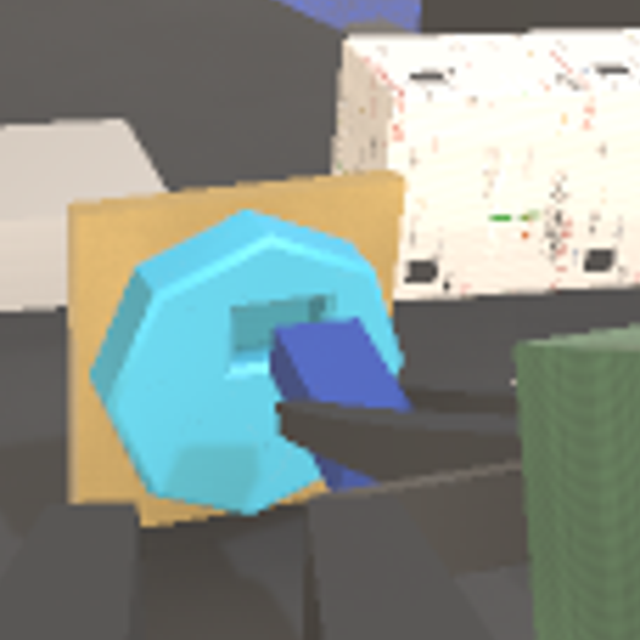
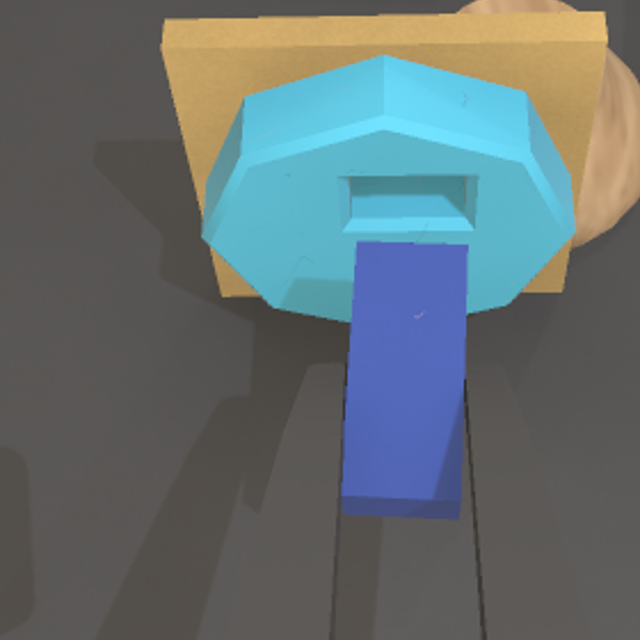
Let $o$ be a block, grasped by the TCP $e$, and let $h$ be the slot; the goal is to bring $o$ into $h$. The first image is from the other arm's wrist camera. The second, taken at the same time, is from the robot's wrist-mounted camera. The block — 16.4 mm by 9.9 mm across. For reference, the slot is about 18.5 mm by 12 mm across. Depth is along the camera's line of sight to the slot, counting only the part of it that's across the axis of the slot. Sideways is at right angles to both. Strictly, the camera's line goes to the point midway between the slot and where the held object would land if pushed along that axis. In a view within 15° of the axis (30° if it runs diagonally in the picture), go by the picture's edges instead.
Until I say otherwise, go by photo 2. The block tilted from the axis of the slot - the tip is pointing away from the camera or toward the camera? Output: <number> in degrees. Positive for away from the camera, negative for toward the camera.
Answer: -7.1
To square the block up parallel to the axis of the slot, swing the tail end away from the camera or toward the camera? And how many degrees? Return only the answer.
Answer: toward, 7.1°
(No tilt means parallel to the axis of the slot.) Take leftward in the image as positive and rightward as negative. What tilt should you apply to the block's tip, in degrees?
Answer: 3.1°
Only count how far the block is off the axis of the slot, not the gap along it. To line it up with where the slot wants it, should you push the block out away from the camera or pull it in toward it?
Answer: Push out
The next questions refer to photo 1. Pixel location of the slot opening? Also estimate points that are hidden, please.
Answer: (281,335)
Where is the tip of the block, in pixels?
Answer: (313,344)
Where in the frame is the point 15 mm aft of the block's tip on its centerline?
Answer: (340,393)
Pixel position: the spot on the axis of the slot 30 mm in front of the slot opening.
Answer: (344,414)
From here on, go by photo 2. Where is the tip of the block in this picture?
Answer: (412,257)
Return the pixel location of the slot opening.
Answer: (408,204)
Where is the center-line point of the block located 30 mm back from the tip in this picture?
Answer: (403,449)
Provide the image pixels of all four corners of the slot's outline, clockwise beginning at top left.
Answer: (347,182), (467,180), (465,225), (351,226)
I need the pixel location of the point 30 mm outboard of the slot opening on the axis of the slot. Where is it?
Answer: (410,371)
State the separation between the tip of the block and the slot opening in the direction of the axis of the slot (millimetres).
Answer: 13.5 mm
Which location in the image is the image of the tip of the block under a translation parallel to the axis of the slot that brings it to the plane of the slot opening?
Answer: (411,184)
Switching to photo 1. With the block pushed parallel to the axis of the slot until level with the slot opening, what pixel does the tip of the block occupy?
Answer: (285,310)
